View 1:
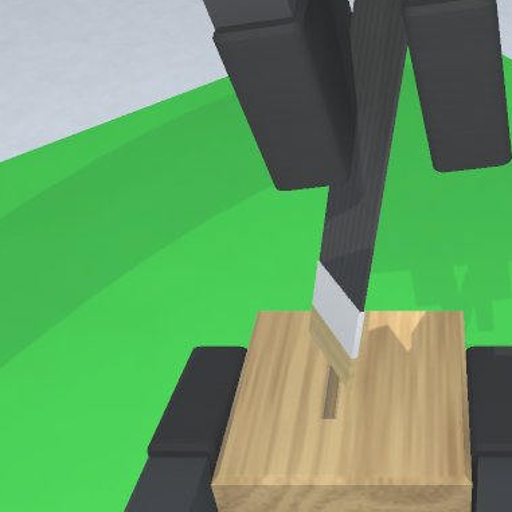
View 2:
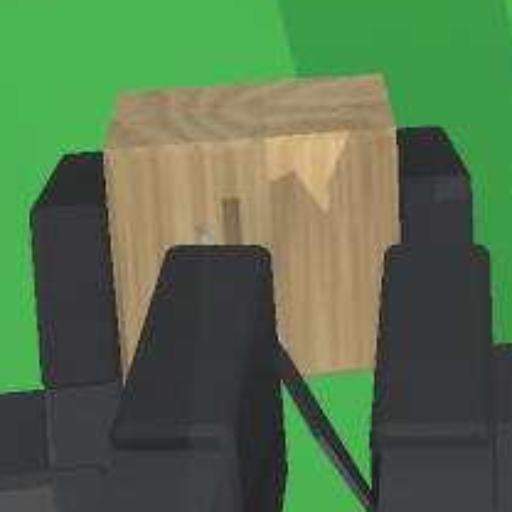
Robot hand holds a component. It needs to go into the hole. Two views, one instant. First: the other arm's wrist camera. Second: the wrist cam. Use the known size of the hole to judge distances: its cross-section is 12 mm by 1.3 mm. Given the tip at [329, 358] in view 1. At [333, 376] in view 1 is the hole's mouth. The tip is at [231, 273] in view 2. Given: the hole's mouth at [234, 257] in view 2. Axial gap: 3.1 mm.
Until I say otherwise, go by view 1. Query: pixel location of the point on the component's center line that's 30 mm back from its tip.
[365, 116]
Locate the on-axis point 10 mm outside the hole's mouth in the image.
[327, 315]
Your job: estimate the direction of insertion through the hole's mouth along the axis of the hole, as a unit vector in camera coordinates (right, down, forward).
[0.00, 0.82, 0.57]
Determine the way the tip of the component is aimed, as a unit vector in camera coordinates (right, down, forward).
[-0.17, 0.91, 0.38]
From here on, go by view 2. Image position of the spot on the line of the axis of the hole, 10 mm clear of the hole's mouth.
[233, 310]
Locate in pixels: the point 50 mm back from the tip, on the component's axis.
[360, 491]
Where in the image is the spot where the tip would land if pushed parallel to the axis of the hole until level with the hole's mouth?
[231, 257]
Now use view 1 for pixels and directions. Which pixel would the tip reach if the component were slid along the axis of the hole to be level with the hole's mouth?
[331, 375]
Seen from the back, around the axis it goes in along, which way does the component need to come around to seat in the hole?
Clockwise
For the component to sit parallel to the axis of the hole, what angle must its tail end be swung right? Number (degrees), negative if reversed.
-12
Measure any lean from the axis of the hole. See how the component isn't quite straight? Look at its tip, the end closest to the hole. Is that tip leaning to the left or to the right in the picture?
Left
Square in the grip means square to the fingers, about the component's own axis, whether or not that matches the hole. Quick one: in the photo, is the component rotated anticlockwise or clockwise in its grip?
It's rotated anticlockwise in its grip.
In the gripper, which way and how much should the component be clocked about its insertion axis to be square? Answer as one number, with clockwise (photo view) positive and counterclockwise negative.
33°
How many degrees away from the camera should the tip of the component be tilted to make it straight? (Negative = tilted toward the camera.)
10°
